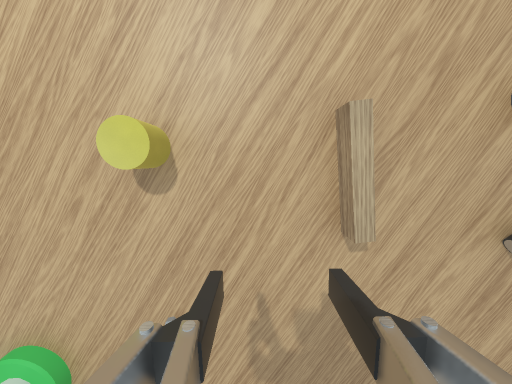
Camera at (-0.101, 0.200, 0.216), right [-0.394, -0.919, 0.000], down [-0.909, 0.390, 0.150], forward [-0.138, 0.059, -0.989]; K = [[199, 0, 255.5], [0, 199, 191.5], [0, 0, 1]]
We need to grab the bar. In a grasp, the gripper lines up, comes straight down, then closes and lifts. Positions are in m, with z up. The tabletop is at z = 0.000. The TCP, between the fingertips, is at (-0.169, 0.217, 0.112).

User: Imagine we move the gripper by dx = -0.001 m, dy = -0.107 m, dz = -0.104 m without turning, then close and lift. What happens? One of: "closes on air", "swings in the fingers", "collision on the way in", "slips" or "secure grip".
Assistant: secure grip

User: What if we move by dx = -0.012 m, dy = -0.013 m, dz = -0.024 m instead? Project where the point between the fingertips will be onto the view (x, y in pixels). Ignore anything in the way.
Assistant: (295, 270)

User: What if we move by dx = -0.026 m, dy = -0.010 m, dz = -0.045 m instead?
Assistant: (294, 271)

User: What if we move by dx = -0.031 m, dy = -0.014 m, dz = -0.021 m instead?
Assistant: (308, 295)

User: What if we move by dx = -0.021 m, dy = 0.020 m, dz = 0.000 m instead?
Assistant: (257, 325)

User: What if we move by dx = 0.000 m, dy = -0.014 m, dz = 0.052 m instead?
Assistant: (334, 367)

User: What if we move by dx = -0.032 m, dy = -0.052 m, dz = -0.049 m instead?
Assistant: (343, 257)

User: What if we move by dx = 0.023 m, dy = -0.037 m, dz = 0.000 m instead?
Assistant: (322, 222)

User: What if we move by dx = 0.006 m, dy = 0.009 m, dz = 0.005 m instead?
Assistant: (256, 285)
